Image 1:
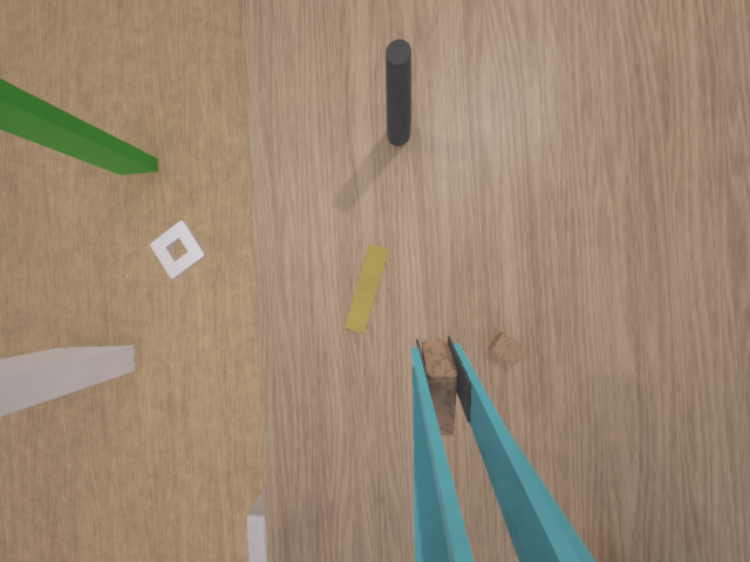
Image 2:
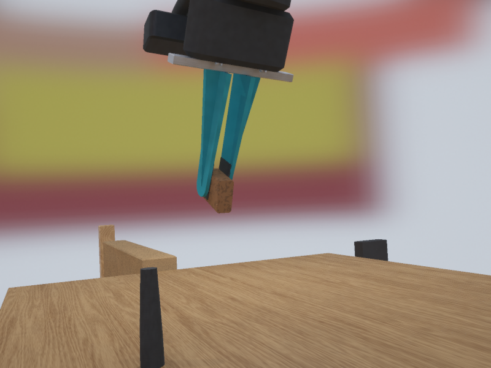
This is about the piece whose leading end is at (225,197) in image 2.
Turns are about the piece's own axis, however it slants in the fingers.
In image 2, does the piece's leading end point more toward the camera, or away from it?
toward

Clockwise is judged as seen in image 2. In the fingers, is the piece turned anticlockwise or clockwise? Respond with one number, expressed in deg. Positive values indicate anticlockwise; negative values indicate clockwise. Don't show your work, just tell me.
4

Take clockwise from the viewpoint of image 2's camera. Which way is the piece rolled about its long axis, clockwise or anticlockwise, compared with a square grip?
anticlockwise

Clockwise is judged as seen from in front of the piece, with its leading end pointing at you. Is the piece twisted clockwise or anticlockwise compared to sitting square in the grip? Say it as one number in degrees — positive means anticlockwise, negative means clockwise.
4
